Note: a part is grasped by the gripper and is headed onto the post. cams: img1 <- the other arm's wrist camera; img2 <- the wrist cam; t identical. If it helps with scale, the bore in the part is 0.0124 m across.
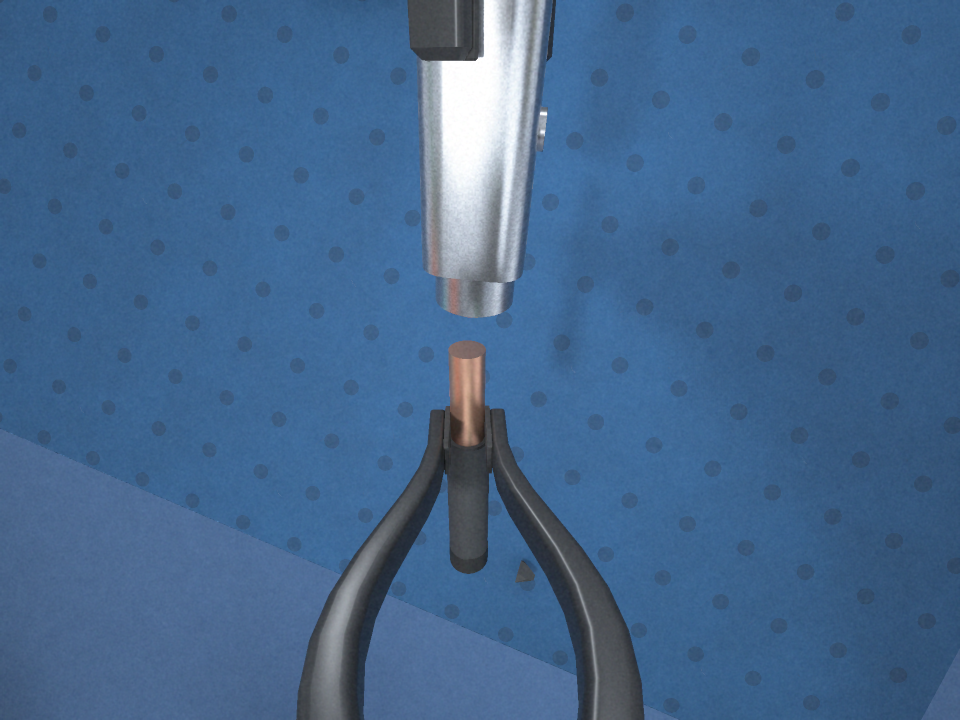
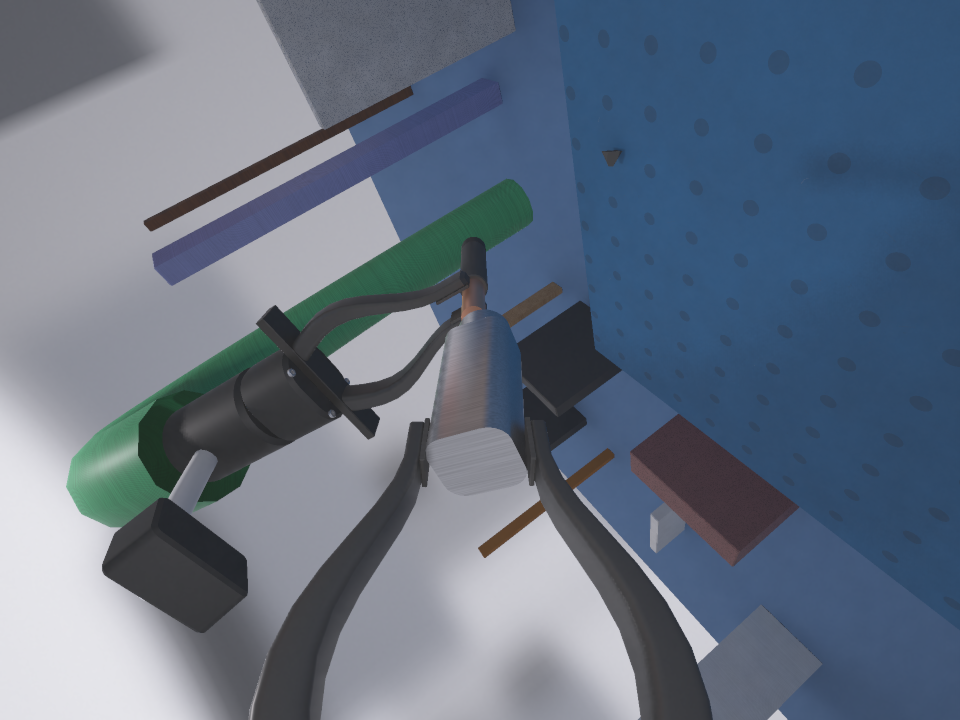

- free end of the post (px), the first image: (467, 349)
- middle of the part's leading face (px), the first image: (474, 298)
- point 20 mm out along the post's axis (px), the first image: (466, 290)
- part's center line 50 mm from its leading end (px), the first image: (482, 118)
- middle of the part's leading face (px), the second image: (484, 331)
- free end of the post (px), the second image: (473, 317)
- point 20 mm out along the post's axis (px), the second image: (473, 337)
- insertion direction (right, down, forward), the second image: [-0.01, -0.53, 0.85]
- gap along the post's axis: 16 mm
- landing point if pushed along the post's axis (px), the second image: (483, 316)
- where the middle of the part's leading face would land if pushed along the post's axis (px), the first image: (474, 342)
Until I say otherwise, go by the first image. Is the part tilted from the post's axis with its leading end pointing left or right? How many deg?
left, 2 deg
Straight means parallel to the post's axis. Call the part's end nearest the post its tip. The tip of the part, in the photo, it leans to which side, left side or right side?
left
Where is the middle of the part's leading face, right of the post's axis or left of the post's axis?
right
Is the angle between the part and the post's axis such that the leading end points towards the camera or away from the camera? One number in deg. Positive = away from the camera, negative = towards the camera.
5
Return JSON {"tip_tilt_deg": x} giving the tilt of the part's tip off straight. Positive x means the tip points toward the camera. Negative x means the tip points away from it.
{"tip_tilt_deg": -5}
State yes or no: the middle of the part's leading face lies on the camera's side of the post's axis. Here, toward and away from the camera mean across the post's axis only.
no
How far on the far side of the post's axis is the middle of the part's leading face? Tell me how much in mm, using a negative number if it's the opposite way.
4
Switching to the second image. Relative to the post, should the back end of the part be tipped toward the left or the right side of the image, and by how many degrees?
Toward the right side, 3 degrees
